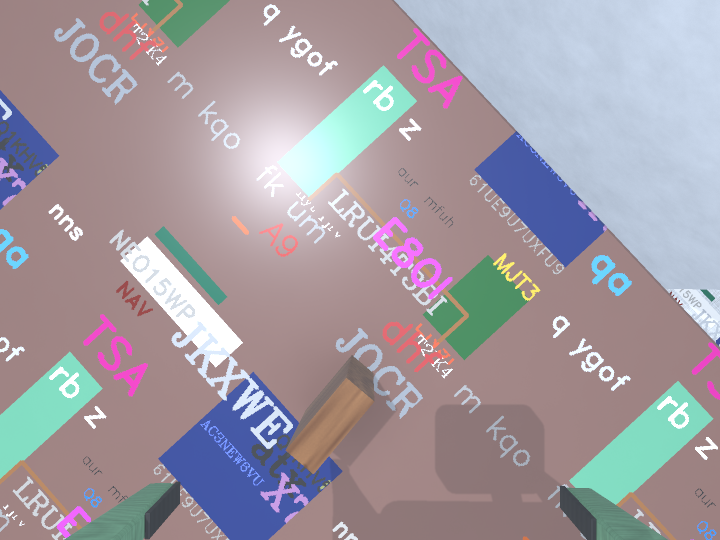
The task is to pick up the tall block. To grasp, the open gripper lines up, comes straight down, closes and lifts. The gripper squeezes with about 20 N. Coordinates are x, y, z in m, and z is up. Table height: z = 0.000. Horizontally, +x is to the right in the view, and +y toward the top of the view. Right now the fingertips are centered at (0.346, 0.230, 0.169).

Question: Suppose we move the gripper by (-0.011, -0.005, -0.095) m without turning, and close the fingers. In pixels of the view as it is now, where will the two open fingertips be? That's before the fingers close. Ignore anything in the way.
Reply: (236, 411) and (449, 413)

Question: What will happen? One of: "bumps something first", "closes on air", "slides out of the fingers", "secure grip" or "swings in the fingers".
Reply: closes on air

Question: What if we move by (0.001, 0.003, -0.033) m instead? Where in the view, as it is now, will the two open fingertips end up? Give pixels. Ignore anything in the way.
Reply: (224, 438) and (523, 441)

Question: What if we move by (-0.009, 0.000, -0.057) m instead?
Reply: (213, 425) and (472, 428)

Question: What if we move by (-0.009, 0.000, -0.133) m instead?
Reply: (260, 383) and (441, 384)

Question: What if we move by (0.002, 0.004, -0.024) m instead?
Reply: (217, 443) and (534, 446)

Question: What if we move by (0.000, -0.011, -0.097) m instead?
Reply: (263, 424) and (475, 426)
